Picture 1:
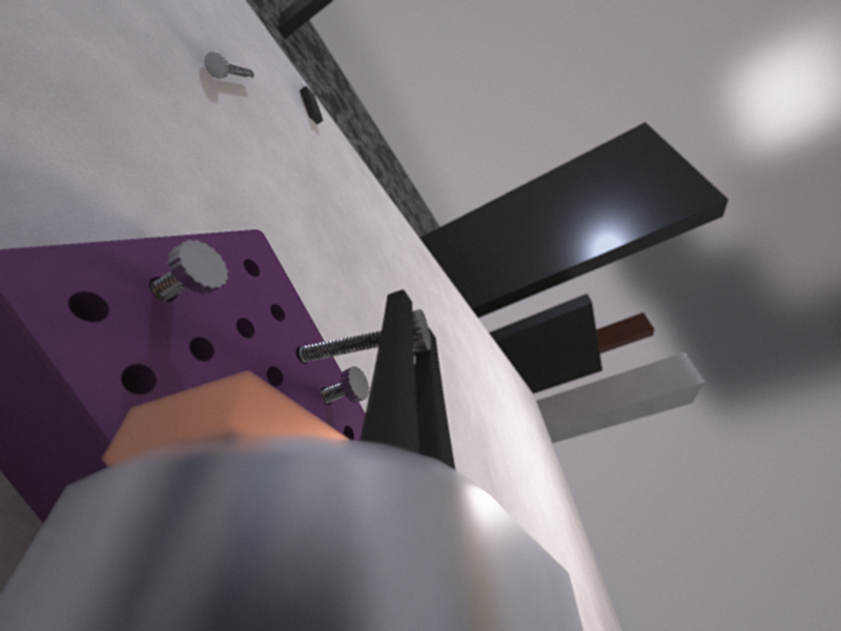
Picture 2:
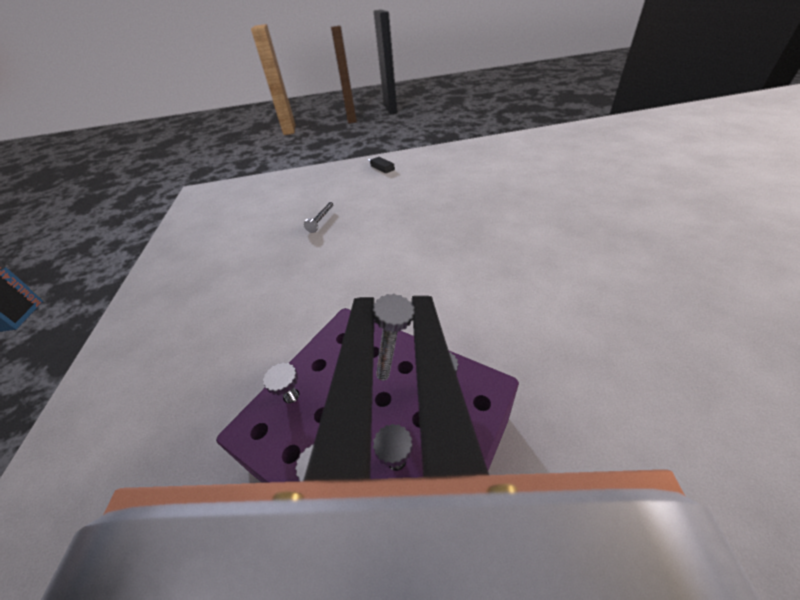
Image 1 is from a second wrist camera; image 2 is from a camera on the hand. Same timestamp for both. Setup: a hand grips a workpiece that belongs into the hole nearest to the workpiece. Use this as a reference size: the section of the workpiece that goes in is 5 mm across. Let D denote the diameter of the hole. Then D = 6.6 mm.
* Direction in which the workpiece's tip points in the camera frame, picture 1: [-0.96, 0.20, 0.19]
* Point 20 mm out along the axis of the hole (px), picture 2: (376, 369)
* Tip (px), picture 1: (303, 354)
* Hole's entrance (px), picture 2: (383, 399)
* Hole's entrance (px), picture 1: (275, 376)
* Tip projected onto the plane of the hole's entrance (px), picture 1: (280, 365)
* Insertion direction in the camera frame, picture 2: [0.09, 0.72, 0.69]
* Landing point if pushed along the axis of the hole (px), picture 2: (385, 388)
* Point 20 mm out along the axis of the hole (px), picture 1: (328, 352)
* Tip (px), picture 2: (382, 375)
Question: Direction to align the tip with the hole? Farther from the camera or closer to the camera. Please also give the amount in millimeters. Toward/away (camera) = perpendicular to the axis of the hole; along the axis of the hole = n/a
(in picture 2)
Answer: Closer, 4.5 mm
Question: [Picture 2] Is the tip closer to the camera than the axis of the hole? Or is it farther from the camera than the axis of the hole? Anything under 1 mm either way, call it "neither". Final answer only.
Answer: Farther
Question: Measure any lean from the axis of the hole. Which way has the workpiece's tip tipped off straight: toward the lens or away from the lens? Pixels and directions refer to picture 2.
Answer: Away from the lens, by 6°.
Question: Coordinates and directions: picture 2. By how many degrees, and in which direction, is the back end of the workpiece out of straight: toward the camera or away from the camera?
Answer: 6°, toward the camera
